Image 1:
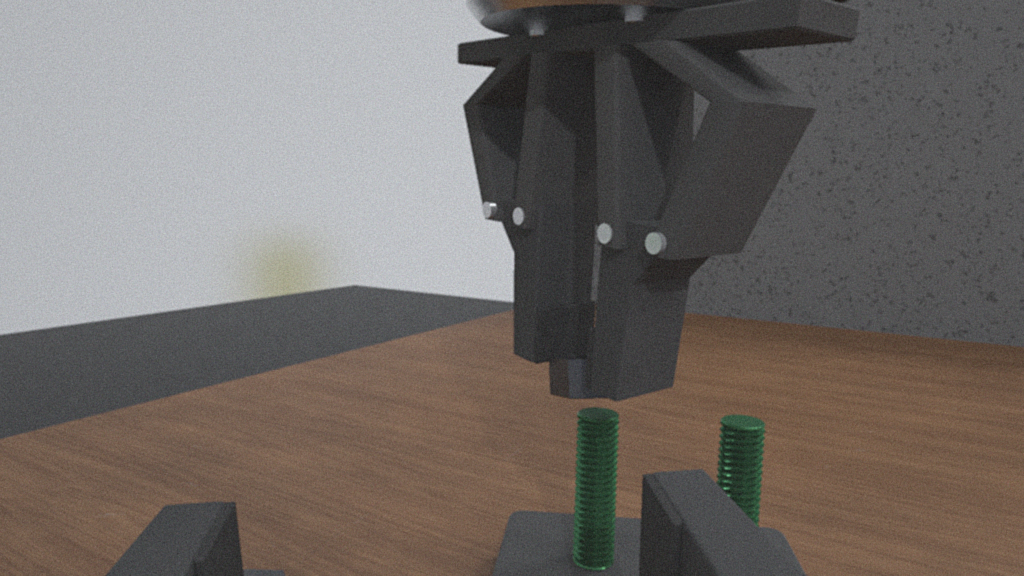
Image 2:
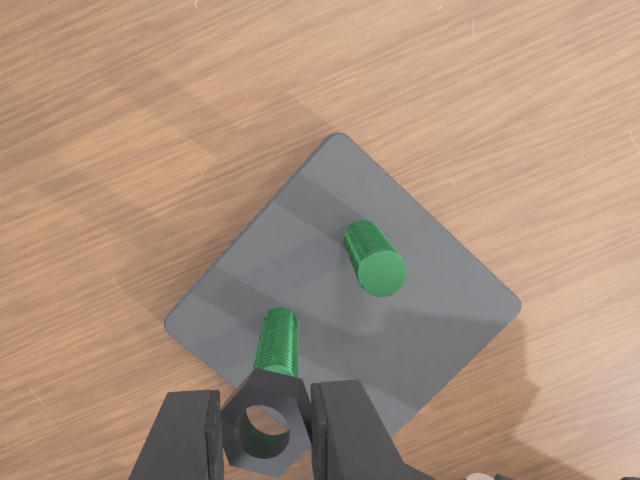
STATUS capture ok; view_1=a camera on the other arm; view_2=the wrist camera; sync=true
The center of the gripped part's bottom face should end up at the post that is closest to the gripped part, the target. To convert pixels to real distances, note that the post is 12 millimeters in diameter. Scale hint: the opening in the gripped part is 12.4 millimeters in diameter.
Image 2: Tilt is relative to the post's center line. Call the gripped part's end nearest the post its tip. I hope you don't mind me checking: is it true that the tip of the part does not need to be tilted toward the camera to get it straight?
No
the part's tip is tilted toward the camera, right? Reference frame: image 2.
no
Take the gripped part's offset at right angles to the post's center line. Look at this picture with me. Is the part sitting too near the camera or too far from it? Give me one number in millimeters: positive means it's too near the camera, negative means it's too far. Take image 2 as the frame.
-2.9 mm
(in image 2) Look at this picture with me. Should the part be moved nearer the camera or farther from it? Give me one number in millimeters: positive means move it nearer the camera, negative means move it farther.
+2.9 mm
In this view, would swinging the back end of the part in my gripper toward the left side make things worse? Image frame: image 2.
Yes
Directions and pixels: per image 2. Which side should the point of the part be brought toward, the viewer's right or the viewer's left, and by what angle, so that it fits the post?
The viewer's left, 9°
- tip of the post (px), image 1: (598, 413)
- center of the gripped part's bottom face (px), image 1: (590, 394)
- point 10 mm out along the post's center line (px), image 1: (599, 377)
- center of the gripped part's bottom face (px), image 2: (271, 410)
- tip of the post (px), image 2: (273, 386)
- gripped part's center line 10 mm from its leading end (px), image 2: (261, 431)
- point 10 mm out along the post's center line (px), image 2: (271, 408)
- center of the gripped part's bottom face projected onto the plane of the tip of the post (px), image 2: (273, 397)
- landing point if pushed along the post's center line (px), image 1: (590, 414)
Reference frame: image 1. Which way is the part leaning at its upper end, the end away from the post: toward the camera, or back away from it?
Back away from it
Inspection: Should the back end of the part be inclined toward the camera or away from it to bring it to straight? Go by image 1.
The back end should be inclined 9° toward the camera.
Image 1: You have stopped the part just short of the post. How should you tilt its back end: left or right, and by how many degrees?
Right, 4°
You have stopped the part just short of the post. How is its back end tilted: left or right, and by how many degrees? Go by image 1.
Left, 4°
